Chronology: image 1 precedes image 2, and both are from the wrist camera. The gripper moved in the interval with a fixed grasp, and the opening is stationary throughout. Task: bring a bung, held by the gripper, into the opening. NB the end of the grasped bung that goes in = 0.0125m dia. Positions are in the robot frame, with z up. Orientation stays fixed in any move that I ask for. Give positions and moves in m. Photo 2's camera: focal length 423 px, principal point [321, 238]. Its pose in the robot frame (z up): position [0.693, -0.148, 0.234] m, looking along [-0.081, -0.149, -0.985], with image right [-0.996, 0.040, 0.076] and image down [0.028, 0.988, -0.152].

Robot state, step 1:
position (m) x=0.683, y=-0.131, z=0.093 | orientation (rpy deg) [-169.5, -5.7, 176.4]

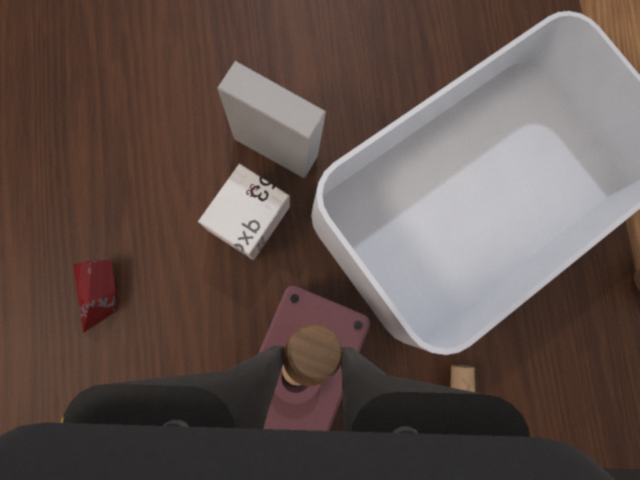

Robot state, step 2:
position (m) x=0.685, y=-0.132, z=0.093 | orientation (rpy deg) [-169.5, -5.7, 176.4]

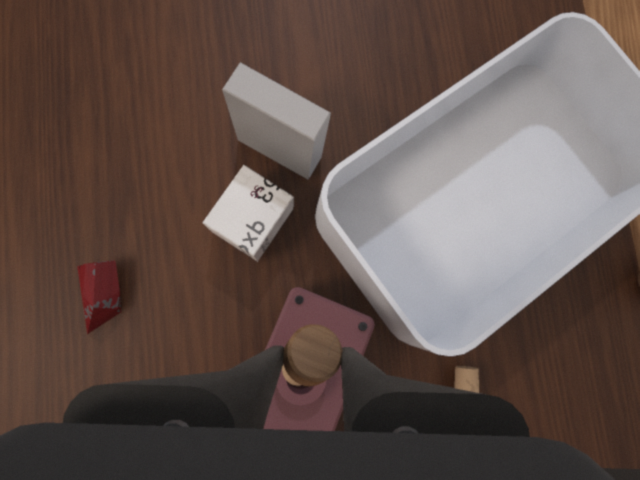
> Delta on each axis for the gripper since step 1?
x=0.002, y=-0.001, z=0.000

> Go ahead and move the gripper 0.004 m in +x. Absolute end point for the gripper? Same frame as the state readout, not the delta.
x=0.689, y=-0.132, z=0.093
